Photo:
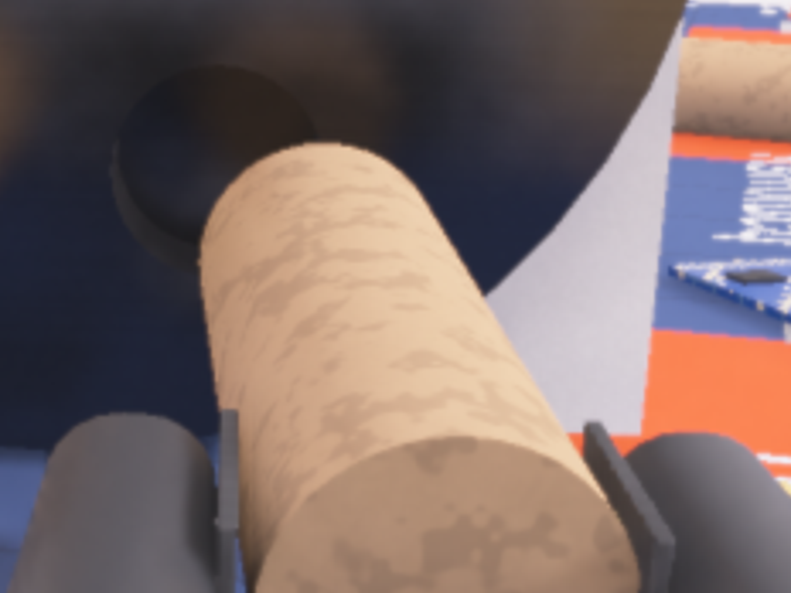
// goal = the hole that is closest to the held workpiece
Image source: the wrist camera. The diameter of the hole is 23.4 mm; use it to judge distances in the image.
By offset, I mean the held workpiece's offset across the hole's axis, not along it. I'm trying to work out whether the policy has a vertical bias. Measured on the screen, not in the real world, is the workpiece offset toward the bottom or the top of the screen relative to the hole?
Bottom
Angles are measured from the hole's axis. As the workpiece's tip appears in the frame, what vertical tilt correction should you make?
Tip tilted down
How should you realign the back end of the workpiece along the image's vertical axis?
Tilt it up
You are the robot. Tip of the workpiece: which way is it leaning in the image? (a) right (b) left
b
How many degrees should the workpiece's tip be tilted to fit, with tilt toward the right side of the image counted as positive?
2.3°
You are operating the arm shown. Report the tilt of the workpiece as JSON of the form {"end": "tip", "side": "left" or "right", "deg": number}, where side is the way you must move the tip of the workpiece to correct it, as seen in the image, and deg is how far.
{"end": "tip", "side": "right", "deg": 2.3}
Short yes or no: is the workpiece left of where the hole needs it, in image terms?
No
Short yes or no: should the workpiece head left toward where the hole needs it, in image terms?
Yes
